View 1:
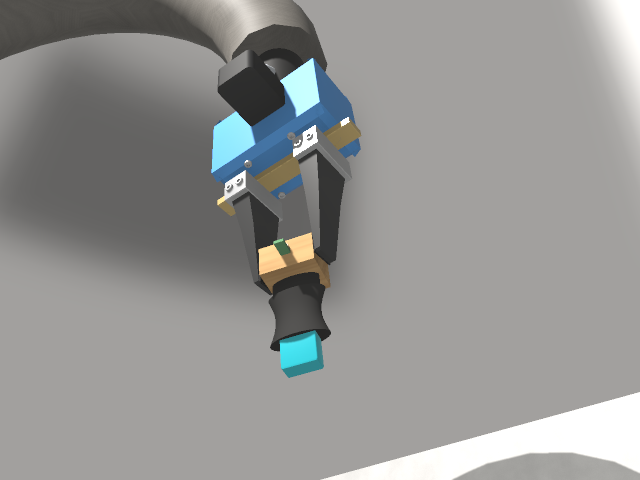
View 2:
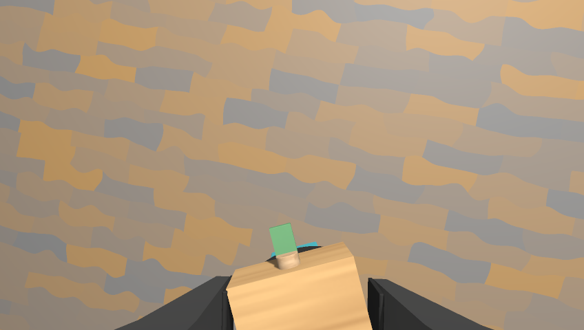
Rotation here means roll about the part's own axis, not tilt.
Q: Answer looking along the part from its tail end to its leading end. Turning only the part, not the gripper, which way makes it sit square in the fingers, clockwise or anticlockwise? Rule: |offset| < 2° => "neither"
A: Clockwise
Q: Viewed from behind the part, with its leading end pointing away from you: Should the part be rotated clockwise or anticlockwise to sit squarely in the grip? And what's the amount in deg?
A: 16° clockwise
